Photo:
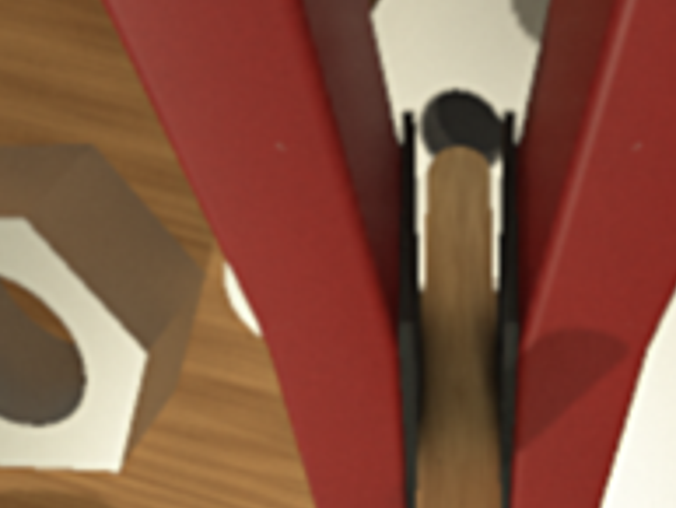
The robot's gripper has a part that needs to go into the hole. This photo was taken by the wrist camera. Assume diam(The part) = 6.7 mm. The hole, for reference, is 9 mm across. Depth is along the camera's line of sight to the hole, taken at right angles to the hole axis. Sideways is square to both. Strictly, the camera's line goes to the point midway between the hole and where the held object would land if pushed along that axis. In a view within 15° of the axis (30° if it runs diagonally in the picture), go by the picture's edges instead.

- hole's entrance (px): (462, 133)
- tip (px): (458, 179)
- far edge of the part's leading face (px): (443, 206)
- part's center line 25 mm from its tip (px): (458, 317)
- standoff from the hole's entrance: 11.6 mm
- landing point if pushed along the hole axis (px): (492, 124)
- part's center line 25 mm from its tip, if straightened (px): (376, 312)
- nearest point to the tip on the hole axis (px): (427, 187)

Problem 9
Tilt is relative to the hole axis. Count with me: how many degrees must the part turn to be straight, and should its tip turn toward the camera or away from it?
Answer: 9 degrees, toward the camera.

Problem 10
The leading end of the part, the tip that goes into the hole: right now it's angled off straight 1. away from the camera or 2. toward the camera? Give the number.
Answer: 1

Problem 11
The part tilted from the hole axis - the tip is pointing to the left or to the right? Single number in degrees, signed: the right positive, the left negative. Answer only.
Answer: -15

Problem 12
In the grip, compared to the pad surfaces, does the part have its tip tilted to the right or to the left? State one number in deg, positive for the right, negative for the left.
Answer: 0

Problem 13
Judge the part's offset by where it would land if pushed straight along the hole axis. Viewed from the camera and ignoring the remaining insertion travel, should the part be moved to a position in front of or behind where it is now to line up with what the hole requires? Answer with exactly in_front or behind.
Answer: behind
